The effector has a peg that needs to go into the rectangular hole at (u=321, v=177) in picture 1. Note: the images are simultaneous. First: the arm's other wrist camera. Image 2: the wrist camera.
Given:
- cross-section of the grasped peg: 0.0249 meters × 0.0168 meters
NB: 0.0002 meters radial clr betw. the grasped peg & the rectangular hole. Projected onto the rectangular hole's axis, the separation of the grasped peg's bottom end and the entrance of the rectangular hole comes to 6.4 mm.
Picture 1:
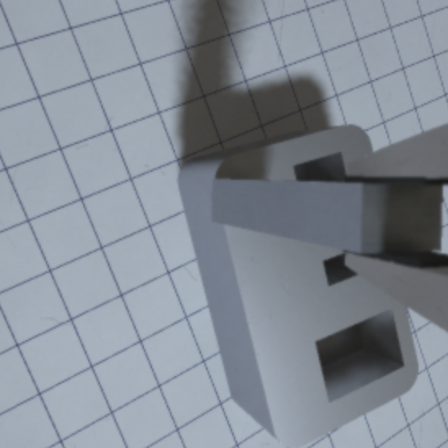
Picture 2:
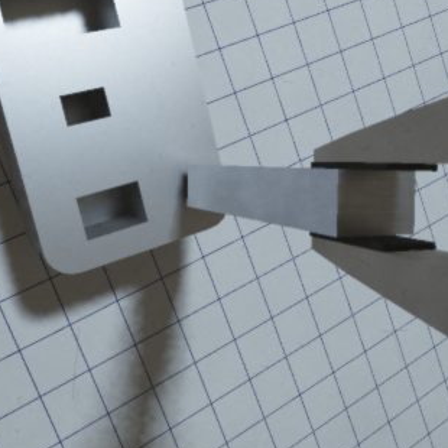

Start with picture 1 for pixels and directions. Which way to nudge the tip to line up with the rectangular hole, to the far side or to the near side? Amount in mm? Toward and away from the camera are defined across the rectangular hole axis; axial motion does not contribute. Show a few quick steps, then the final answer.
Picture 1: tip at (240, 200), rectangular hole at (321, 177)
Picture 2: tip at (215, 185), rectangular hole at (112, 210)
Let g be the gap along the axis, d the offset away from picture 1's camera, and s the offset downward in picture 1
s ≈ 11.5 mm
In picture 1 it looks -32.2 mm out along the axis: 0.51 g + 0.86 d - 0.04 s = -32.2
In picture 2 it looks 36.4 mm out along the axis: 0.26 g - 0.93 d - 0.27 s = 36.4
Solving: g = 6.4 mm, d = -40.7 mm
Answer: far side, 40.7 mm
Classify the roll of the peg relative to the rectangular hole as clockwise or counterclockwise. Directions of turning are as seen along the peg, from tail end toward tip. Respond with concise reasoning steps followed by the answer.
Across its tip, its midline runs from (240, 221) to (241, 179)
Matched to the rectangular hole, that would run from (245, 220) to (236, 180)
So it's rolled about 16° clockwise
Answer: clockwise
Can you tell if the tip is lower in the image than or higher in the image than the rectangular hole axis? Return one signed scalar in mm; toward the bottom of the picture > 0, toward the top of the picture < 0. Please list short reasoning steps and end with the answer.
Tip at (240, 200), rectangular hole at (321, 177)
Gap along the axis ≈ 6.4 mm
Pushed straight in, it lands at (234, 199)
Its miss has a component of 27.1 px toward the bottom of the picture
Scale that way ≈ 2.35 px/mm
Offset = 27.1 / 2.35 = 11.5 mm
Answer: 11.5
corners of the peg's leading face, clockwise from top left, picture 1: (212, 178), (269, 180), (268, 221), (211, 221)
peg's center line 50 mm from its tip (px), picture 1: (301, 207)
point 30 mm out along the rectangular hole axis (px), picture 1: (361, 178)
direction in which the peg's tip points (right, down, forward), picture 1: [-0.42, -0.01, 0.91]
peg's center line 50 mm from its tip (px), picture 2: (276, 192)
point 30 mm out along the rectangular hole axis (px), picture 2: (134, 217)
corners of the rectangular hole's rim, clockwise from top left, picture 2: (75, 198), (137, 180), (148, 221), (87, 240)
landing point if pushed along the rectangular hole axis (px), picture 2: (209, 185)
